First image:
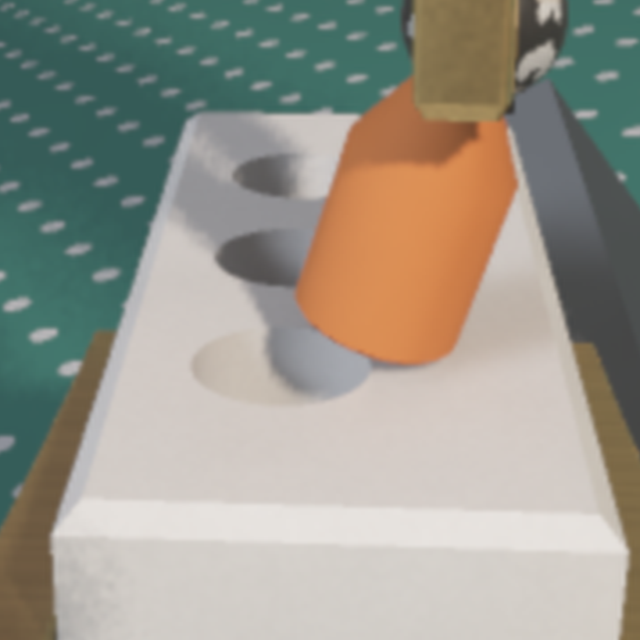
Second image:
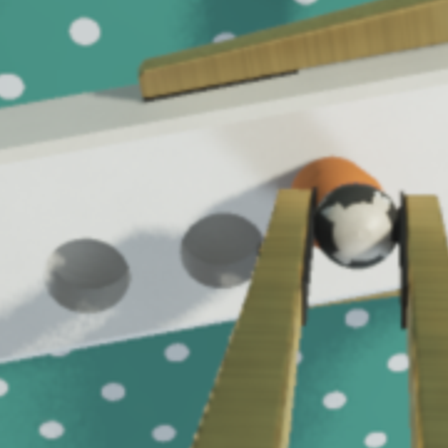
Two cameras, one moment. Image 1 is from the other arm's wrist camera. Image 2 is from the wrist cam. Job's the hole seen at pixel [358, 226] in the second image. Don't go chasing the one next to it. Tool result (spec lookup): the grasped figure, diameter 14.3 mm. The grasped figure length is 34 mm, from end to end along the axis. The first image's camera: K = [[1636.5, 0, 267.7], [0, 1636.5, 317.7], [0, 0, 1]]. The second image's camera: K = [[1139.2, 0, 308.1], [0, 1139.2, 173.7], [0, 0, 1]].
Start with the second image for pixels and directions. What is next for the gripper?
Tilt the grasped figure's rear end 6 deg to the left and 15 deg away from the viewer, pivoting on its leading end. Move the grasped figure 3.1 mm to the right and 8.1 mm away from the viewer. Then guide it straight in.
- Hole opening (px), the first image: (281, 364)
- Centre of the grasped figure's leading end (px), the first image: (374, 320)
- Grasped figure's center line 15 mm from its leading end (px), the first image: (431, 162)
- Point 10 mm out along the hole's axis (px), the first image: (281, 252)
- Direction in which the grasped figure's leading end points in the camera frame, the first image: [-0.27, 0.84, 0.47]
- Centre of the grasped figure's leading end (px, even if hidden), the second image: (331, 197)
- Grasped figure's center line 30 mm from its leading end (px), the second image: (359, 229)
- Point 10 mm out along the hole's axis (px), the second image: (366, 253)
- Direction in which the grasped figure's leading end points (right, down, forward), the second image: [-0.12, -0.13, 0.98]
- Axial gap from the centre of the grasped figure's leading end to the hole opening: 2.5 mm
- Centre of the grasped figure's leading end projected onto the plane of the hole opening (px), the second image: (329, 191)
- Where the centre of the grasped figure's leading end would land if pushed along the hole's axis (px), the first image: (373, 346)
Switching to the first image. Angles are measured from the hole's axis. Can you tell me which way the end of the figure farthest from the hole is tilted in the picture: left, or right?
Right
